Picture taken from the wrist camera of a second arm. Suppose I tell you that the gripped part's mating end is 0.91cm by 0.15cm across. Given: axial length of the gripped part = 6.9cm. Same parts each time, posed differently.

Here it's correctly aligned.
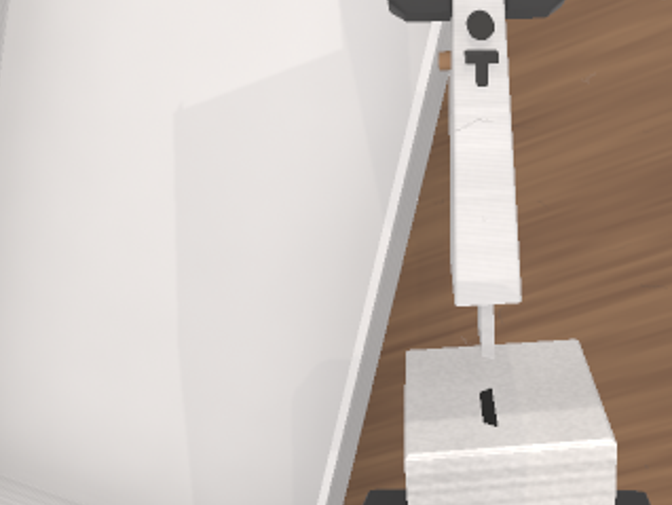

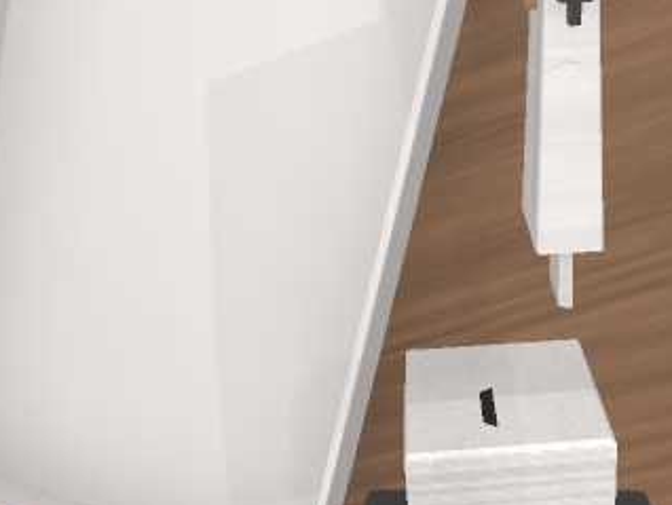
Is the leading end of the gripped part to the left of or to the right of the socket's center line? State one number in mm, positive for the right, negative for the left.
9.4
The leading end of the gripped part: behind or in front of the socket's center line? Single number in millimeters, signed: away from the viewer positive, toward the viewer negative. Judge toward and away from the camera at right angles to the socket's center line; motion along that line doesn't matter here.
0.6
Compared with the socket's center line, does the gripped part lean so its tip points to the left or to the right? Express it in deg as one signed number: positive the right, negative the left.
0
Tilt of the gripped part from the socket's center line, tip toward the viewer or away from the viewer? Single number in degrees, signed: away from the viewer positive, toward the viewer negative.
3
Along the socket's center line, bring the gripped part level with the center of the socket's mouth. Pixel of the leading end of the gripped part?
(559, 403)
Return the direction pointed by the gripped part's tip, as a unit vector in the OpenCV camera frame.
[0.01, 0.91, 0.41]

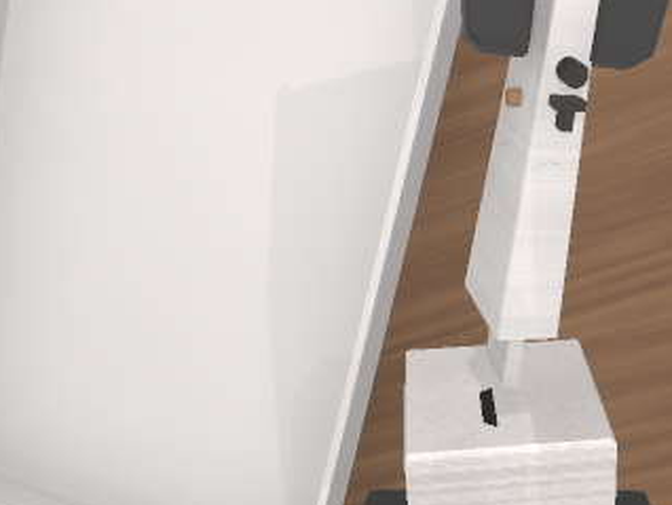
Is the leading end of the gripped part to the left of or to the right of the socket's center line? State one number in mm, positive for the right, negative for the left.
1.6
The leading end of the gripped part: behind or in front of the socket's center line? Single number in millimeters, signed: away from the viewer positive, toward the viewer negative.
-0.4
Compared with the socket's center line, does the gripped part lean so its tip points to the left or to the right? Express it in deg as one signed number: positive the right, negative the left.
-9
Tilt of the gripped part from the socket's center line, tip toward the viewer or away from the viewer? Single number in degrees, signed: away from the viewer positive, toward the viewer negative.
2
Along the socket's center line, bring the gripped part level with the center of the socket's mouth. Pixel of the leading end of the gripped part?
(499, 408)
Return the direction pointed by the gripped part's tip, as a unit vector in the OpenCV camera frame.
[-0.15, 0.91, 0.39]

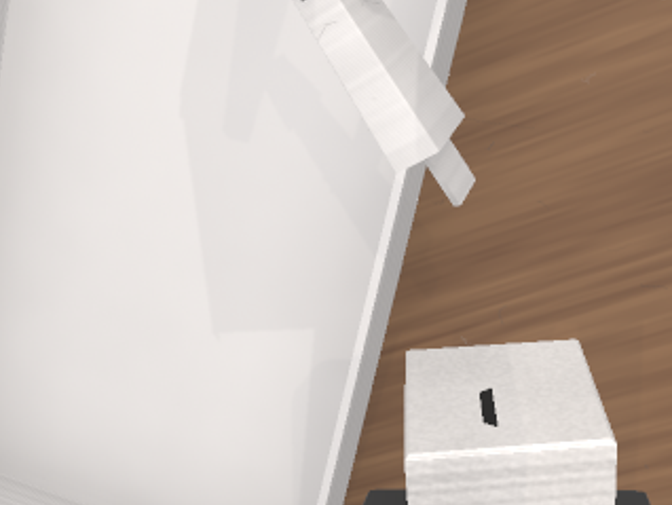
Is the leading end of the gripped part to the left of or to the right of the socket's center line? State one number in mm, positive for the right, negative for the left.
-2.2
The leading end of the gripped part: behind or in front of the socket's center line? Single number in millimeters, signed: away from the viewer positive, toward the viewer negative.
23.7
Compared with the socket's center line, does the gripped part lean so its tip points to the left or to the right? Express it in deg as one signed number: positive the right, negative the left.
30
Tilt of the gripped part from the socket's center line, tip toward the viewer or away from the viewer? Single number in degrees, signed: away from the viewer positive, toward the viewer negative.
-2
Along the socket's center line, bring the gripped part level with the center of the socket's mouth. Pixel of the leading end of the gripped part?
(469, 323)
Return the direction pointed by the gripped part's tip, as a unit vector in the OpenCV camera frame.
[0.51, 0.80, 0.30]

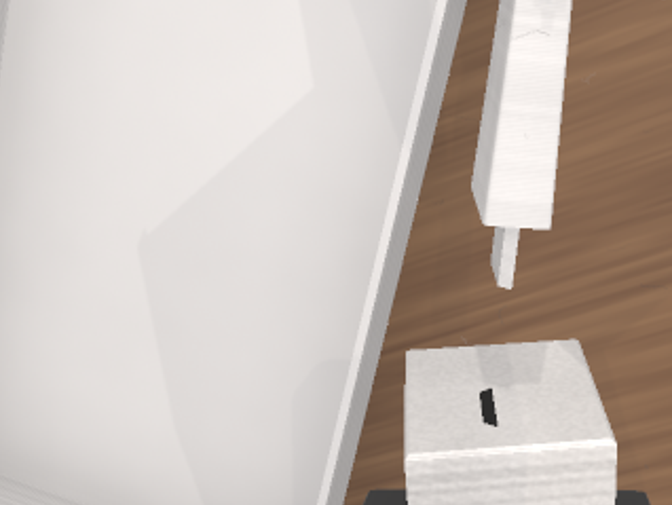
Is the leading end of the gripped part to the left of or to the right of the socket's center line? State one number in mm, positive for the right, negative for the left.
2.0
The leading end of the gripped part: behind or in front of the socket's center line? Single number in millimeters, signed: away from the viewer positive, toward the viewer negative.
-0.3
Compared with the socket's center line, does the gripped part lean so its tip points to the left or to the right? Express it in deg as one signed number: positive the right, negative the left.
-8
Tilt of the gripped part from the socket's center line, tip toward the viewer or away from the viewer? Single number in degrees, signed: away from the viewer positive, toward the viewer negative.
-1
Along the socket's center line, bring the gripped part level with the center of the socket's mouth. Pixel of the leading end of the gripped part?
(503, 407)
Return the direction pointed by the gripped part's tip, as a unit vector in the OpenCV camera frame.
[-0.12, 0.93, 0.34]
